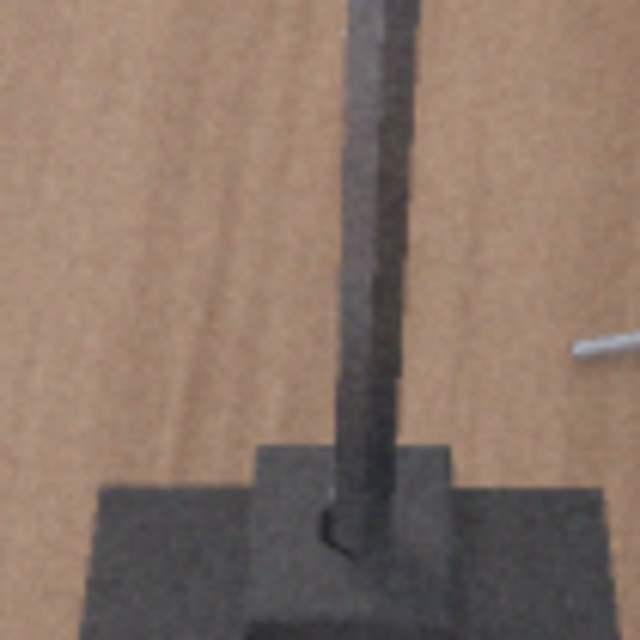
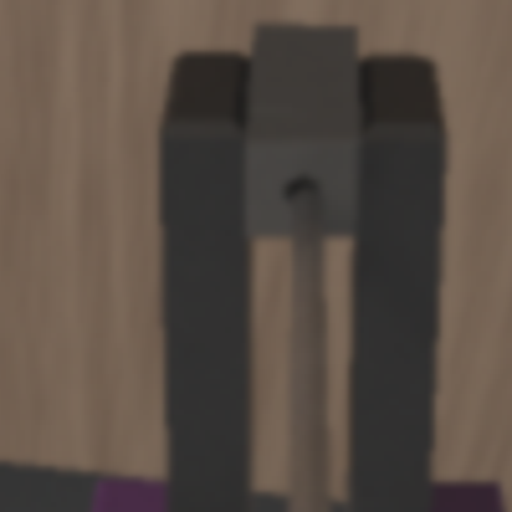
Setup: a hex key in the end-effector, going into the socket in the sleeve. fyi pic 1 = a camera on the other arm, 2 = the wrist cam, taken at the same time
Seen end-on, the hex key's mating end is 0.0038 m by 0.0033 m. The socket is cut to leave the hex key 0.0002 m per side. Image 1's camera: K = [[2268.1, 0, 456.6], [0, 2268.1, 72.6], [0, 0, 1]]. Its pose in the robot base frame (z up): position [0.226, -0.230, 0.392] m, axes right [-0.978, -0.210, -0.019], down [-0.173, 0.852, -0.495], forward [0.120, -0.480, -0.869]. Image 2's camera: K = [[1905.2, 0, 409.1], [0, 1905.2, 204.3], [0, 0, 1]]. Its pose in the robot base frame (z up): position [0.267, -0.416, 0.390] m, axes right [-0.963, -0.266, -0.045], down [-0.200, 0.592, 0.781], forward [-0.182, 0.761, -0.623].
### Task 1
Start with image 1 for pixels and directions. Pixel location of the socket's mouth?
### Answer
(352, 526)
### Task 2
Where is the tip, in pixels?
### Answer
(362, 532)
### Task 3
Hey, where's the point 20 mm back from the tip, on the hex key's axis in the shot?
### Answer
(372, 270)
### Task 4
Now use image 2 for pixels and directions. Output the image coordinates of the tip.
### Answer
(307, 203)
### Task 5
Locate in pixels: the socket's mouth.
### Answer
(302, 192)
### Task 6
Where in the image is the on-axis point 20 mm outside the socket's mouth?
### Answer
(300, 315)
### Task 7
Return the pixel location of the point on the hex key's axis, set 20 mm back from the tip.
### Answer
(308, 313)
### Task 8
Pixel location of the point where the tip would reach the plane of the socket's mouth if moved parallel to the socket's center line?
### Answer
(308, 199)
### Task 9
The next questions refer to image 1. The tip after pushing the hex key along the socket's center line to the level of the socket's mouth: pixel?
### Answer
(362, 540)
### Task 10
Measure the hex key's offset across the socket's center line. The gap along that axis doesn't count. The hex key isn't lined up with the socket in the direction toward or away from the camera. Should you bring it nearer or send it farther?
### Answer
Farther
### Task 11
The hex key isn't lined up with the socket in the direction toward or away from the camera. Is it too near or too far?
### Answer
Too near
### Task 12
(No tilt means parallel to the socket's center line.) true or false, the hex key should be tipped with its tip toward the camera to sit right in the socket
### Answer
false
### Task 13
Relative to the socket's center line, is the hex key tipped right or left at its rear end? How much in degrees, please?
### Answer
0°
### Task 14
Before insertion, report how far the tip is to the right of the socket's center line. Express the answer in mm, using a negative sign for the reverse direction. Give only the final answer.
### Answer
0.5
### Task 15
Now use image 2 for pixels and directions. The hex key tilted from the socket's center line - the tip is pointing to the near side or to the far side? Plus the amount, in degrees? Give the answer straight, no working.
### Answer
4° to the far side
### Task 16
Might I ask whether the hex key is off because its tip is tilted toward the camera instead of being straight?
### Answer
No
